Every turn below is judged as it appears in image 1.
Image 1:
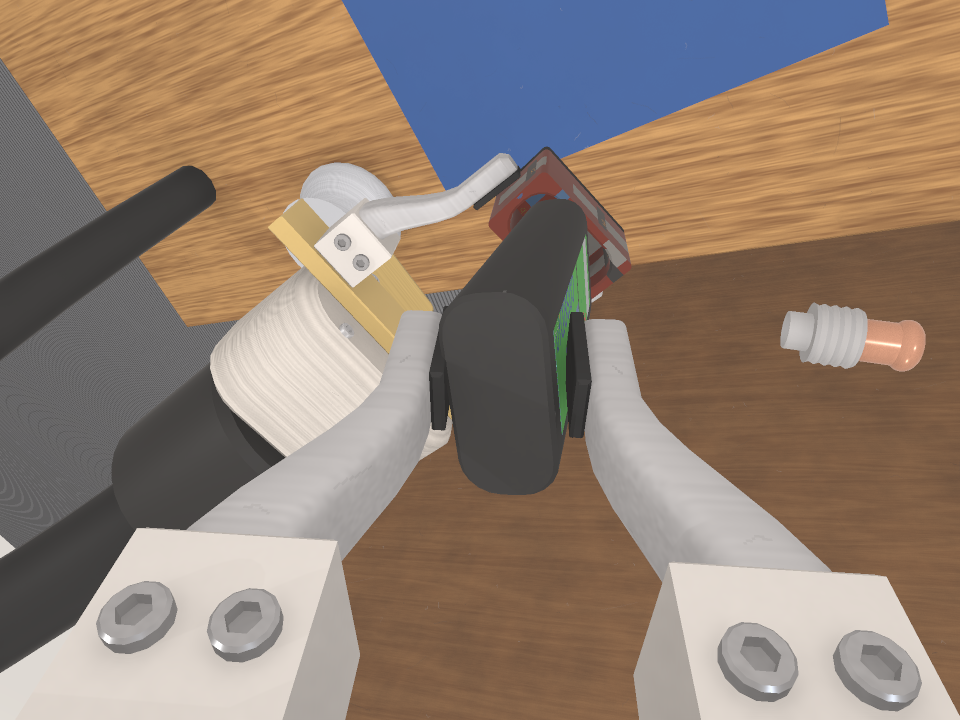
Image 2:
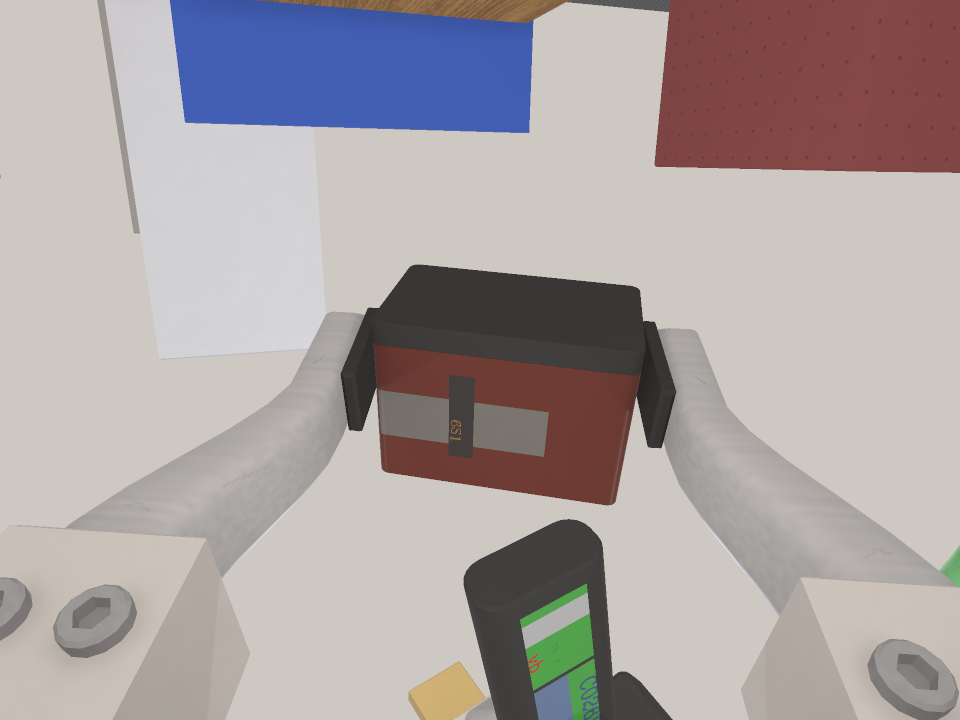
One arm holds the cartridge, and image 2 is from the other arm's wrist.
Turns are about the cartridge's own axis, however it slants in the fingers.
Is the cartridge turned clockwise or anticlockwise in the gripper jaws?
Anticlockwise

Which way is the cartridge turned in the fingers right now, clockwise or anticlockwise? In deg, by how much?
Anticlockwise, 9°

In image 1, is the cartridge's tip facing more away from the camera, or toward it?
Away
